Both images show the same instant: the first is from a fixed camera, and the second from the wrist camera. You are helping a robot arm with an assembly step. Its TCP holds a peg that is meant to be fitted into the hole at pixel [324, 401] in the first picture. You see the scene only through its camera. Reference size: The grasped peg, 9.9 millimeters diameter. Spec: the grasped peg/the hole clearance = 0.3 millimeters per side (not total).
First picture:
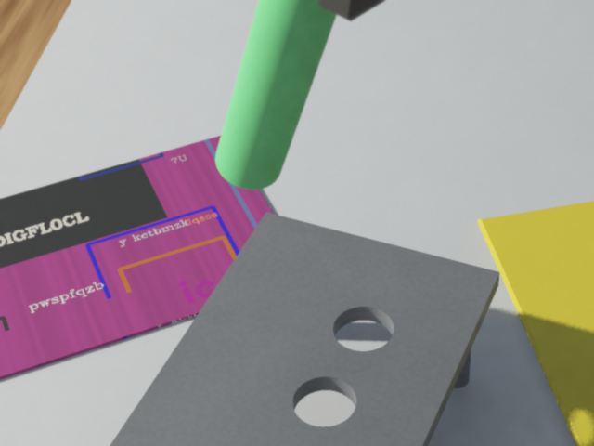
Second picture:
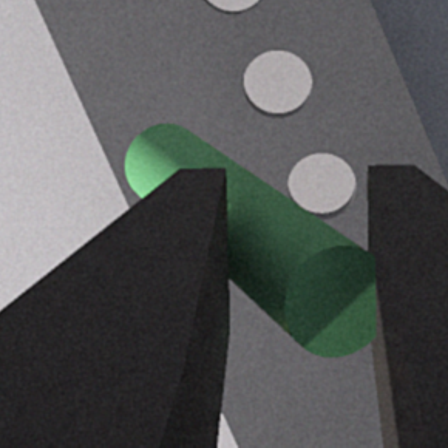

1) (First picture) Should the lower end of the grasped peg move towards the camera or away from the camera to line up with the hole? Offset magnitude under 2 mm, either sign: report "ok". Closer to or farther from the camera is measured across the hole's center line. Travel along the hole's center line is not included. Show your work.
The first picture: leading end at [248, 162], hole at [324, 401]
The second picture: leading end at [164, 162], hole at [277, 84]
Let g be the gap along the axis, d the offset away from the first picture's camera, and s the offset to the right in the first picture
s ≈ -8.7 mm
In the first picture it looks 35.3 mm out along the axis: 0.64 g + 0.77 d + 0.03 s = 35.3
In the second picture it looks 10.5 mm out along the axis: 0.21 g - 0.57 d - 0.79 s = 10.5
Solving: g = 43.8 mm, d = 9.8 mm
Answer: Towards
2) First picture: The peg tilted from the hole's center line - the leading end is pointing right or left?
Left
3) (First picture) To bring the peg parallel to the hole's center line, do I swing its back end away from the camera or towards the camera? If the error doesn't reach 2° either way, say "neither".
Away
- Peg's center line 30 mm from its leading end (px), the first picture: [292, 22]
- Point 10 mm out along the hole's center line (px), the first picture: [322, 361]
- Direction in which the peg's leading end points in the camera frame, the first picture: [-0.22, 0.55, 0.80]
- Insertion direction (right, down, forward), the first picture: [0.05, 0.74, 0.67]
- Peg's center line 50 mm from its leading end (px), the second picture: [307, 276]
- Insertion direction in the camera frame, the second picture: [0.00, -0.14, 0.99]
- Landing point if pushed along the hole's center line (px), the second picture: [190, 86]
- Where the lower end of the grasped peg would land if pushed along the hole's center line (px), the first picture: [268, 359]
